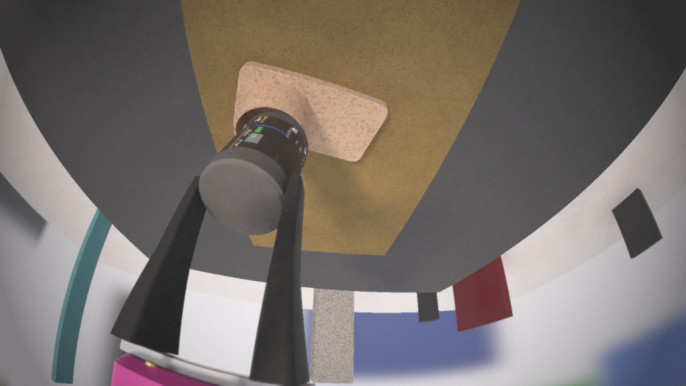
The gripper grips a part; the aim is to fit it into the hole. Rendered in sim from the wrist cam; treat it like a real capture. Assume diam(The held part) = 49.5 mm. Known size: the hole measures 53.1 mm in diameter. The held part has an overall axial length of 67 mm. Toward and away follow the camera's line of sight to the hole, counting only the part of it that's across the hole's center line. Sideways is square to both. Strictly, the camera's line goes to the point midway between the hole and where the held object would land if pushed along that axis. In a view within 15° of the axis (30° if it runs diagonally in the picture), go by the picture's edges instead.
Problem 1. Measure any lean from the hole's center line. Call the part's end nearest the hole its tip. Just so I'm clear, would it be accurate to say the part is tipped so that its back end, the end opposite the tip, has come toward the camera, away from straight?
Yes
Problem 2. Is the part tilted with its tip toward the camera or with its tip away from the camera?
It's tilted 15° with its tip away from the camera.
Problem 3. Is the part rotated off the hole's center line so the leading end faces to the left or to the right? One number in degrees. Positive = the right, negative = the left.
9
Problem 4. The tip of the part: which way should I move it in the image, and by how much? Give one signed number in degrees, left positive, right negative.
9°
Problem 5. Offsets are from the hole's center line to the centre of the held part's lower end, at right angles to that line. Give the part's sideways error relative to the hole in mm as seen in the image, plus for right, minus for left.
+6 mm
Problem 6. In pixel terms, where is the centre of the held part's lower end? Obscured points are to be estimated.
[275, 144]
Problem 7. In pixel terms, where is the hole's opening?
[269, 136]
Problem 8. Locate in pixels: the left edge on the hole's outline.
[235, 126]
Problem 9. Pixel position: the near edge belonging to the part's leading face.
[285, 116]
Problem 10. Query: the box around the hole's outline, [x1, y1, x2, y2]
[235, 107, 304, 160]
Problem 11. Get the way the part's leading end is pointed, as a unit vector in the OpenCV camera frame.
[0.06, -0.59, 0.80]
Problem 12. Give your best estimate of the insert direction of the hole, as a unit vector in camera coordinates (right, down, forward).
[0.02, -0.81, 0.59]
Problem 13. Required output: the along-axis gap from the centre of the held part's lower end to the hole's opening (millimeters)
8
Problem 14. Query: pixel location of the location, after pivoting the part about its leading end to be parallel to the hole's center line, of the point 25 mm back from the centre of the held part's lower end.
[267, 170]
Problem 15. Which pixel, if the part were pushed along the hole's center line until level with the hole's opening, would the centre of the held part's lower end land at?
[277, 136]
